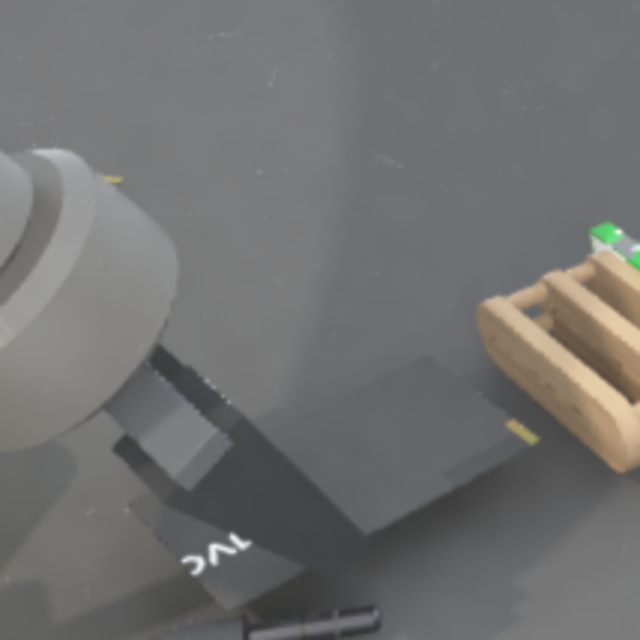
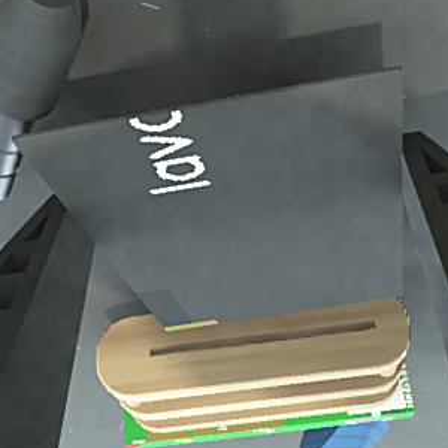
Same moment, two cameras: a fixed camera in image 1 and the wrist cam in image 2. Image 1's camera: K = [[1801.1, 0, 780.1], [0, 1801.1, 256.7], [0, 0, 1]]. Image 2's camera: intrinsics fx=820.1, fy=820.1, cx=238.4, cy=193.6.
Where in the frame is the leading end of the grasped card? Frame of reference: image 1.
(481, 396)
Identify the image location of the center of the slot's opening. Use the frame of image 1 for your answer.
(543, 381)
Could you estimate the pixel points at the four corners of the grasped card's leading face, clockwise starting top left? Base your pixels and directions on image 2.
(172, 327), (395, 293), (396, 297), (172, 330)
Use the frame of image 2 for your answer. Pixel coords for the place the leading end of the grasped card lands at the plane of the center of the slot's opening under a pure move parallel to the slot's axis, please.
(285, 334)
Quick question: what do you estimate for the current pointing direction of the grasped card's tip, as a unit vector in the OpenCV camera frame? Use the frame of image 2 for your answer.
[0.17, 0.45, 0.87]
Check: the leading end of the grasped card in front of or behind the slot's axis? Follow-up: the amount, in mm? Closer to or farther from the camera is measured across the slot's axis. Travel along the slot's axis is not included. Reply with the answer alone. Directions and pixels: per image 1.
behind, 5 mm
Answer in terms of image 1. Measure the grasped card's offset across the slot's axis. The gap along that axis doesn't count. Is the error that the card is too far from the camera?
Yes
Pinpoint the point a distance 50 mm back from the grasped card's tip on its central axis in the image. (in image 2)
(245, 217)
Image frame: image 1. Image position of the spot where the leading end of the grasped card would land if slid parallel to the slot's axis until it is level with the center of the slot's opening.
(532, 373)
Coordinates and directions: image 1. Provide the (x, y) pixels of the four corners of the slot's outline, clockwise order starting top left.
(491, 334), (597, 425), (598, 432), (492, 340)
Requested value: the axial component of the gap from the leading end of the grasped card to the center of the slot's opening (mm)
15 mm
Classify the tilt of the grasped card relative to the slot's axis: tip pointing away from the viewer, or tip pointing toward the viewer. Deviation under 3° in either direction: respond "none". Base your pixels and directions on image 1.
away
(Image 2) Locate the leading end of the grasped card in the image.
(282, 312)
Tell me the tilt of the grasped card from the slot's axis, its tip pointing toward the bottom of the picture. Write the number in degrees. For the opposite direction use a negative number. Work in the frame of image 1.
-2.3
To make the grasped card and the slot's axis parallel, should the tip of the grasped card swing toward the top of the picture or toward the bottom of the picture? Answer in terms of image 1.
down
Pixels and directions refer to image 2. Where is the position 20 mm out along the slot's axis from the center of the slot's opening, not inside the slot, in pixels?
(255, 309)
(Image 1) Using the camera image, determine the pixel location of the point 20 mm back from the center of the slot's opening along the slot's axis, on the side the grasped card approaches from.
(476, 413)
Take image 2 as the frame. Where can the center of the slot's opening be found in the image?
(262, 338)
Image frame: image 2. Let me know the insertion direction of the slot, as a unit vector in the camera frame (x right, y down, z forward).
[0.10, 0.47, 0.88]
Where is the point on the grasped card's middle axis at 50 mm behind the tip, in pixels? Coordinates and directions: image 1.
(311, 485)
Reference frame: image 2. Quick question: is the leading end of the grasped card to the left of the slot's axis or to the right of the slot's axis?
right
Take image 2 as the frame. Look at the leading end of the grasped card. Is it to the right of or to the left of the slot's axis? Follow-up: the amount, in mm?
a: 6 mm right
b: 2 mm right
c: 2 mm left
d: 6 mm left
a
